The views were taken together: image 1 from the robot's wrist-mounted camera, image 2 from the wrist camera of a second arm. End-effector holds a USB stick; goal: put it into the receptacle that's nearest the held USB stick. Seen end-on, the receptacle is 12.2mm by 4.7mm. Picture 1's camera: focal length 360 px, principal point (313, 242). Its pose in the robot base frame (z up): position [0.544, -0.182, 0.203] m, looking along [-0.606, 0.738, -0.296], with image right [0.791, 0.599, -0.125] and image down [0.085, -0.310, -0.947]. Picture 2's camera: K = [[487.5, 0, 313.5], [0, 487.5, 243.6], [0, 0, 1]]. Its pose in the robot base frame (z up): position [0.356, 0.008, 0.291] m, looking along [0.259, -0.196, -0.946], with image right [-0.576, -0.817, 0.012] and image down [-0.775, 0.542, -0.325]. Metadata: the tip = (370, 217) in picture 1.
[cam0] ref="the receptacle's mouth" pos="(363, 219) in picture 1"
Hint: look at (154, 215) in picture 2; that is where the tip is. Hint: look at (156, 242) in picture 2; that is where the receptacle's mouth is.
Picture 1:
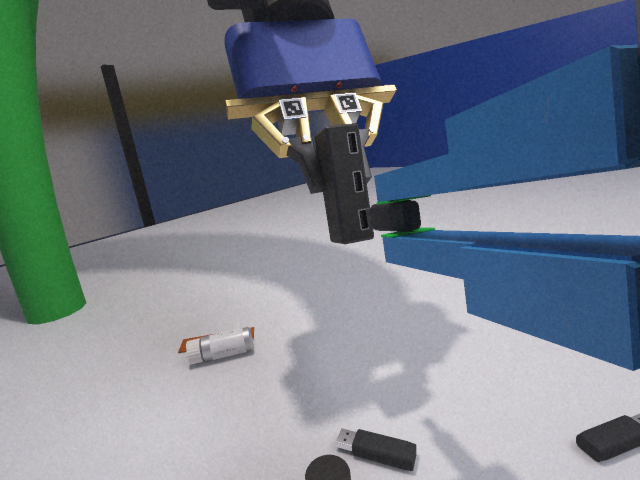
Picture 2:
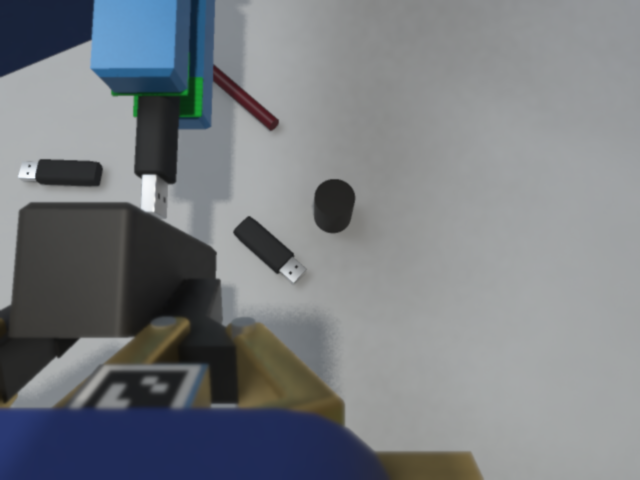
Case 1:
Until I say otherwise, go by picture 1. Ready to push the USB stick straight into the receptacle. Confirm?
No. Shift the USB stick 1.2 mm toward the bottom of the picture and 0.8 mm toward the viewer. Then slide it straight in.
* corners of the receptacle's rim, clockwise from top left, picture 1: (359, 210), (365, 209), (368, 228), (361, 229)
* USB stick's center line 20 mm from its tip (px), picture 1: (384, 216)
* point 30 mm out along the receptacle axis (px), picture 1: (384, 218)
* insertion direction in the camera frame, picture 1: [-0.27, -0.05, 0.96]
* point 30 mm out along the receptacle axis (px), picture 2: (161, 151)
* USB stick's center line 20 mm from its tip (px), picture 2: (156, 154)
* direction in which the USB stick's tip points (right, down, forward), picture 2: [-0.01, 0.99, -0.13]
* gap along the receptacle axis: 8.3 mm
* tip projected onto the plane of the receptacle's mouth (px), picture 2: (152, 241)
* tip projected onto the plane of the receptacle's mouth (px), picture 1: (364, 217)
